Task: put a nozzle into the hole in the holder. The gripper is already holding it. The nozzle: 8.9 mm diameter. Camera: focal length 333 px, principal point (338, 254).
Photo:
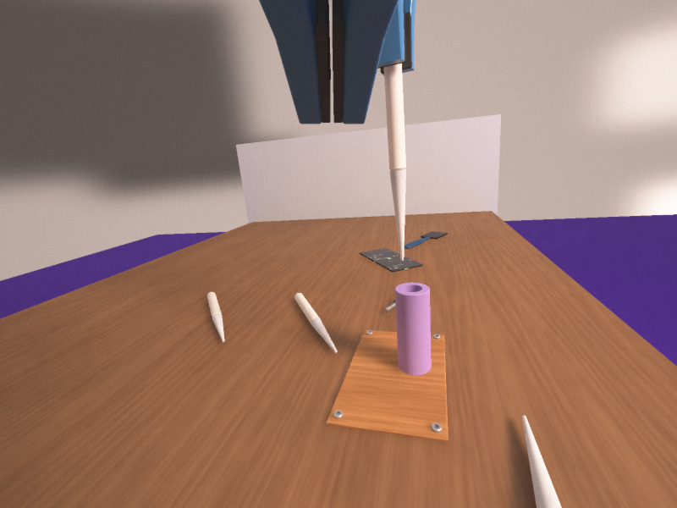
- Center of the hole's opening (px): (412, 288)
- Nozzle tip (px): (402, 259)
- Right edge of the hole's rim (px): (422, 288)
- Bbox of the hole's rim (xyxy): [401, 284, 422, 292]
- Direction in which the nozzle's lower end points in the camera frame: [0.10, 0.95, 0.28]
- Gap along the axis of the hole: 20.1 mm
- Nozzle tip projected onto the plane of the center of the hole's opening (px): (403, 291)

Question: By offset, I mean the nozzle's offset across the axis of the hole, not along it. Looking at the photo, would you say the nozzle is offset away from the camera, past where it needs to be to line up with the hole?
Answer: No

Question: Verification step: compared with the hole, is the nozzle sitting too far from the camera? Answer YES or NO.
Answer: NO

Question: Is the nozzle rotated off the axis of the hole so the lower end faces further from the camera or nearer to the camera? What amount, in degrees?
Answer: 1.3° further

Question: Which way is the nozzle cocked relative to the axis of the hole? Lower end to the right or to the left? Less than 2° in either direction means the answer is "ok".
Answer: ok

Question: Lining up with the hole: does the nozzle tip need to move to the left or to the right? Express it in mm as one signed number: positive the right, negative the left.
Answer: 5.2

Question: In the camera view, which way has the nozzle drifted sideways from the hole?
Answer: To the left
